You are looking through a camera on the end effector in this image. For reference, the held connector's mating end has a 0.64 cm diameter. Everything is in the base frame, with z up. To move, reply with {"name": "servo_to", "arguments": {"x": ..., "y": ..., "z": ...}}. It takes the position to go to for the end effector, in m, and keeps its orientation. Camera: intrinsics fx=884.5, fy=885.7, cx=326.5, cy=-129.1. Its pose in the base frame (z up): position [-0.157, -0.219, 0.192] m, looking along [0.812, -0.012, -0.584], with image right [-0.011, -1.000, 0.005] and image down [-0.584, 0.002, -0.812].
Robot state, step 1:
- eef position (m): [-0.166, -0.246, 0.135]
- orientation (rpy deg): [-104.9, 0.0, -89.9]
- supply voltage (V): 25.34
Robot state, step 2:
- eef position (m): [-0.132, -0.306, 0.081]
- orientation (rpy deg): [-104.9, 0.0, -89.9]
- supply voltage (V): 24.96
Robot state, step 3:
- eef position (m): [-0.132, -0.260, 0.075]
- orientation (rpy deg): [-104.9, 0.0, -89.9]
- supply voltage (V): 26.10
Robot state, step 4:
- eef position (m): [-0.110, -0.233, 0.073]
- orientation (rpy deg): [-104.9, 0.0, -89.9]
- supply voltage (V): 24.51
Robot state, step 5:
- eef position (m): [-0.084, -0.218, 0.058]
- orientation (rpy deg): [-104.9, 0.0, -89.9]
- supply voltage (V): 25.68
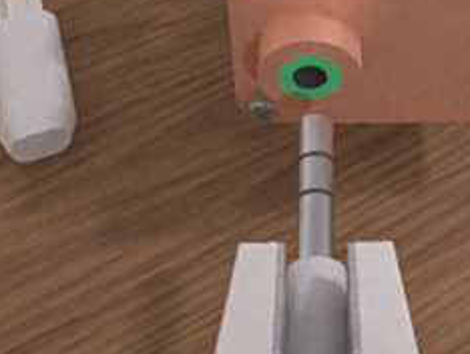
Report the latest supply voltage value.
25.68 V

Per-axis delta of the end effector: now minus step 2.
[0.048, 0.088, -0.023]
